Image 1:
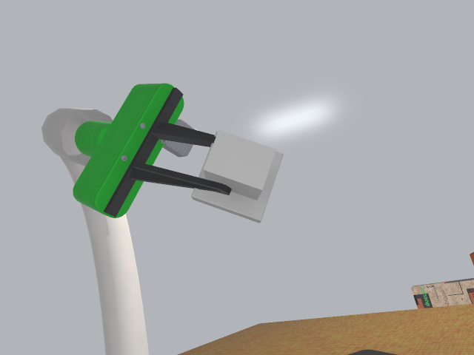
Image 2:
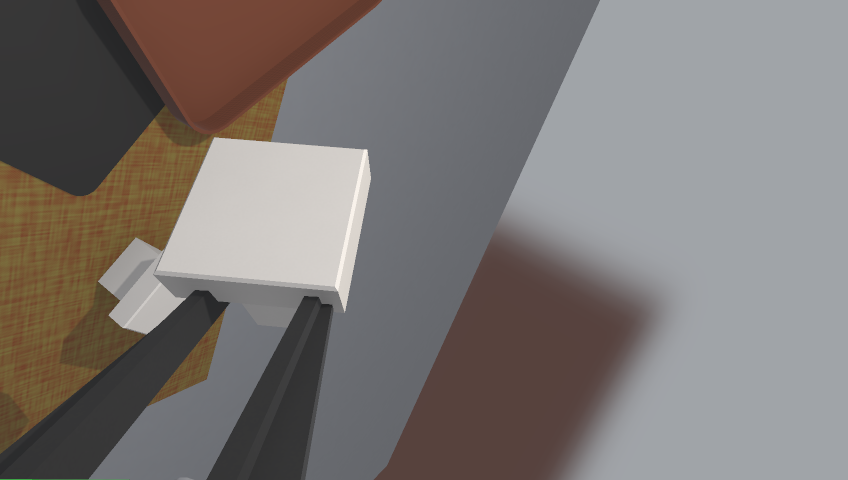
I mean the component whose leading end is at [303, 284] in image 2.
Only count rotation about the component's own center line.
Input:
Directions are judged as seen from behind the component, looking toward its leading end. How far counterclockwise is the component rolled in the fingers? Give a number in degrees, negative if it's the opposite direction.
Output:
-5
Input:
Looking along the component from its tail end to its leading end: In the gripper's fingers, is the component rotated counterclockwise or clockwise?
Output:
Clockwise
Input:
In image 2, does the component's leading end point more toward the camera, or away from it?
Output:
Away
